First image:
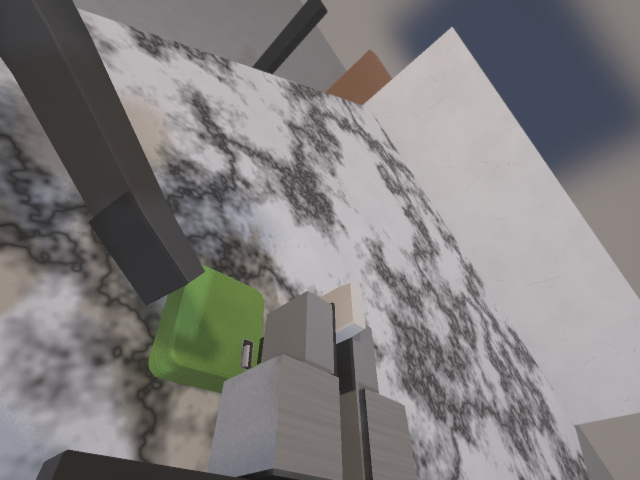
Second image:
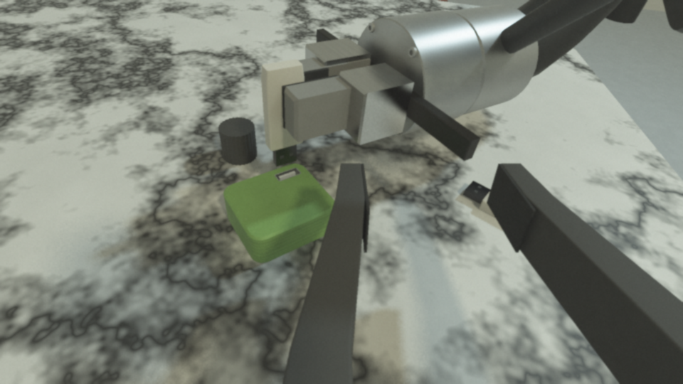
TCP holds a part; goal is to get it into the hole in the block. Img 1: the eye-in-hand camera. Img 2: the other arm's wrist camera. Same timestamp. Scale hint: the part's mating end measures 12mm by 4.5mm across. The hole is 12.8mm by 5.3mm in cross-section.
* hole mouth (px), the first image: x=247, y=354
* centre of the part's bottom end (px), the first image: x=262, y=353
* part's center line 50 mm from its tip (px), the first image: x=349, y=309
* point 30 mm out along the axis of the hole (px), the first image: x=293, y=330
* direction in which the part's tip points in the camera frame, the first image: [-0.72, 0.48, 0.50]
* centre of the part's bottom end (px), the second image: x=285, y=161
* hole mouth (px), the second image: x=287, y=174
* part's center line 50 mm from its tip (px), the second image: x=282, y=73
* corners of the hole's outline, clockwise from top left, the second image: x=275, y=175, x=295, y=167, x=300, y=173, x=279, y=180
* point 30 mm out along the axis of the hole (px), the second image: x=286, y=127
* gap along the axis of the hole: 0.60 cm
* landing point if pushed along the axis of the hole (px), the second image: x=285, y=170
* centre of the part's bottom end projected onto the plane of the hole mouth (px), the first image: x=253, y=357
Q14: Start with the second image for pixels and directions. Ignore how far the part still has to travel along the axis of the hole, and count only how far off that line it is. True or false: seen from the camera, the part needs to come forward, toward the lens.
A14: True
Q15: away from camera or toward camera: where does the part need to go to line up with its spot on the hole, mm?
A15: toward camera, 3.4 mm
